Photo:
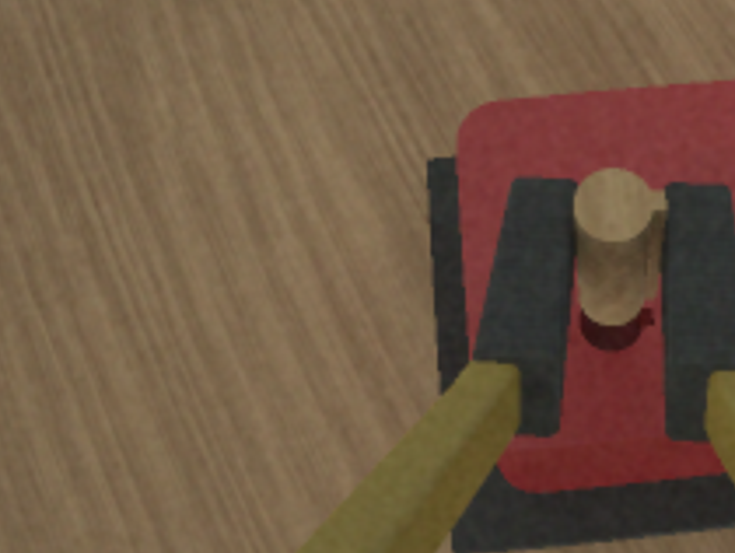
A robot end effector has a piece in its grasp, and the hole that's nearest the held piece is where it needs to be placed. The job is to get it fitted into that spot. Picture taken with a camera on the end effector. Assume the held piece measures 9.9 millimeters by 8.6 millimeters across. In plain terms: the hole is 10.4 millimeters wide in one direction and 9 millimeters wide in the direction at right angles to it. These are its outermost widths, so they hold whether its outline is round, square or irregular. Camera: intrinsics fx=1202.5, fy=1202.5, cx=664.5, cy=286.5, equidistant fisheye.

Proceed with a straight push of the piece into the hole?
Yes. It's lined up and straight, so push it straight in.
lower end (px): (612, 294)
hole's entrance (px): (611, 320)
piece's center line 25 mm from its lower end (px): (613, 221)
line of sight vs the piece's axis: 18.9°
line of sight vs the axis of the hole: 17.6°
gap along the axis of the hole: 11 mm
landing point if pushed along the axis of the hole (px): (611, 320)
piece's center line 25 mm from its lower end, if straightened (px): (613, 221)
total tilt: 0.0°
